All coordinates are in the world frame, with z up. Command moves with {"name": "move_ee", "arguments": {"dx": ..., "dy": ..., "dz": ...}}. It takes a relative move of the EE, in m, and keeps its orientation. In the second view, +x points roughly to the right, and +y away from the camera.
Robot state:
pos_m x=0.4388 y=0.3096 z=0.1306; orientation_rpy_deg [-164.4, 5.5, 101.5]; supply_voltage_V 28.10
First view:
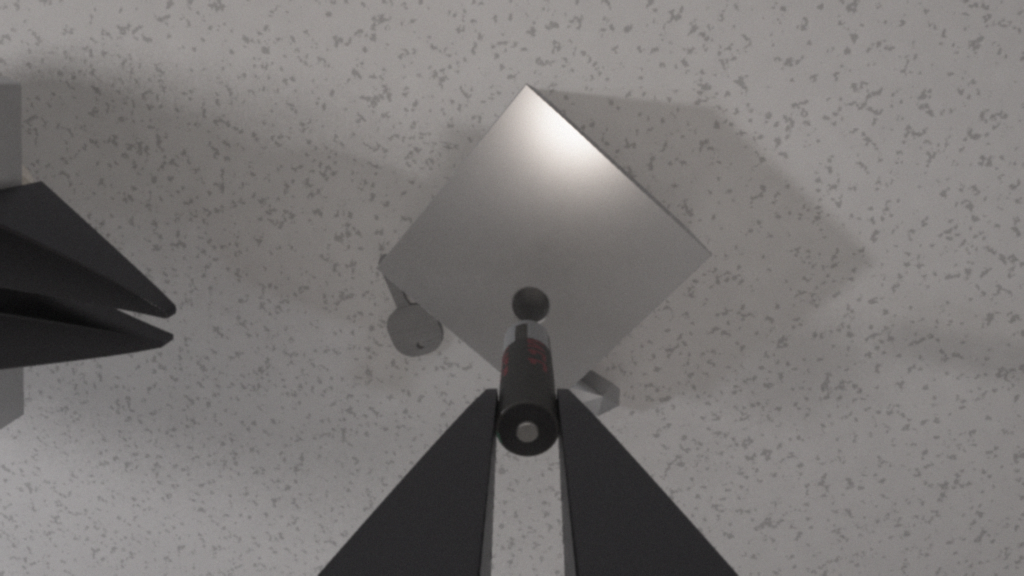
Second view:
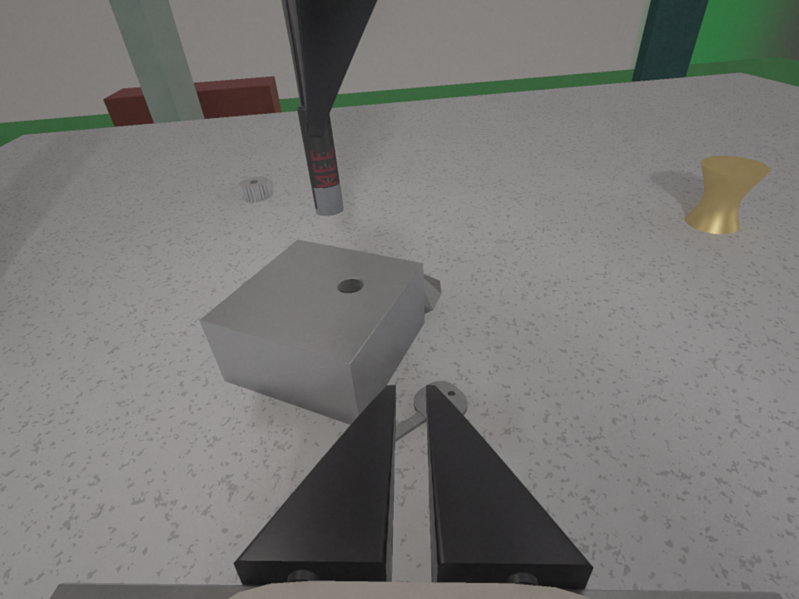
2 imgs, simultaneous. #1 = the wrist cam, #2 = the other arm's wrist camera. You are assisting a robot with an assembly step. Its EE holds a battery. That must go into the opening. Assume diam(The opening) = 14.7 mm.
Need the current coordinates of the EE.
x=0.4388 y=0.3096 z=0.1306
